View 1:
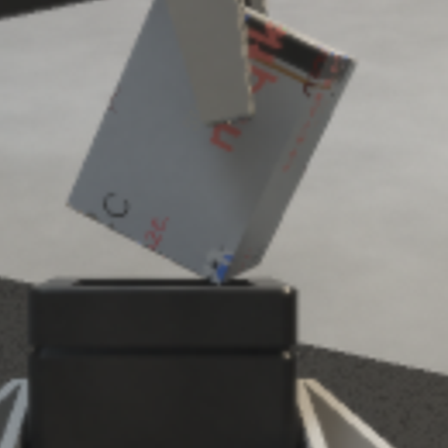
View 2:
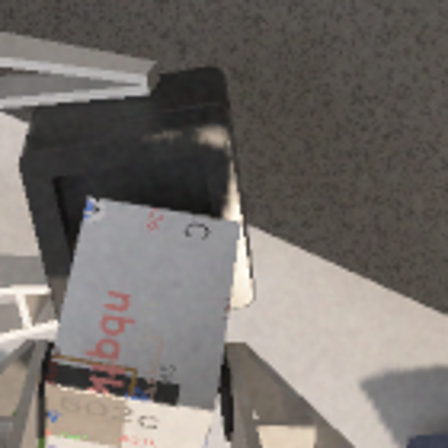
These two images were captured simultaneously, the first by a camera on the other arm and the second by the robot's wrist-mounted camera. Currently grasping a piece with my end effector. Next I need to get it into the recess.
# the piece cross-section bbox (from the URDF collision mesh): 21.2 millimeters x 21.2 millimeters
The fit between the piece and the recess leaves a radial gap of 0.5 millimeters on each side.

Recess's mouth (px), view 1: [163, 282]
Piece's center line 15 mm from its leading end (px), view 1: [216, 128]

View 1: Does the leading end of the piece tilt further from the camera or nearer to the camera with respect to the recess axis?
Further

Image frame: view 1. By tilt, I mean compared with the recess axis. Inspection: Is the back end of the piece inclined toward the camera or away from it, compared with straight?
The back end is inclined 13.3° toward the camera.
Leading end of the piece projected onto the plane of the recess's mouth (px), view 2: [159, 233]
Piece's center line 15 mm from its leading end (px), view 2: [142, 340]
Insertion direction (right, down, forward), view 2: [0.07, -0.51, 0.86]

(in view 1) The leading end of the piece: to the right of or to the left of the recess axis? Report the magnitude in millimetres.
0.5 mm right

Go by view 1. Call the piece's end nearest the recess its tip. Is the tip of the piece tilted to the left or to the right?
The tip is tilted to the left.

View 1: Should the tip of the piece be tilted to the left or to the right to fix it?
The tip should be tilted to the right.
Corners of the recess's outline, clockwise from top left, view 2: [51, 177], [202, 154], [224, 286], [81, 305]
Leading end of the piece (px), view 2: [158, 251]
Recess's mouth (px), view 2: [139, 233]
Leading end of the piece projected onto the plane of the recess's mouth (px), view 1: [167, 281]

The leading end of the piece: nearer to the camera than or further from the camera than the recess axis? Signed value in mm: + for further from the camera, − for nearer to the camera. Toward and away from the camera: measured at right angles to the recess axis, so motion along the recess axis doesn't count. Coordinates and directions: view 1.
+2.9
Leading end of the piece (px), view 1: [167, 236]
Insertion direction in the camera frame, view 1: [0.00, 1.00, 0.07]

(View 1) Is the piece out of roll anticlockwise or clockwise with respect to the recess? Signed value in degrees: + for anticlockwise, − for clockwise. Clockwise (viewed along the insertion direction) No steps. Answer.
-16.3

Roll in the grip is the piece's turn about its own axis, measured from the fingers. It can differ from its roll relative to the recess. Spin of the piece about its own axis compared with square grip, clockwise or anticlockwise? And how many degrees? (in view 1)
3.2° clockwise
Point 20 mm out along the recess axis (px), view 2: [135, 303]
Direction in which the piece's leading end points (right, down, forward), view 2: [0.18, -0.83, 0.53]

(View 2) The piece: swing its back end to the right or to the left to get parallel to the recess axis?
Right

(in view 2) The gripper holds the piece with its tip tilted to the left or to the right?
The tip is tilted to the right.
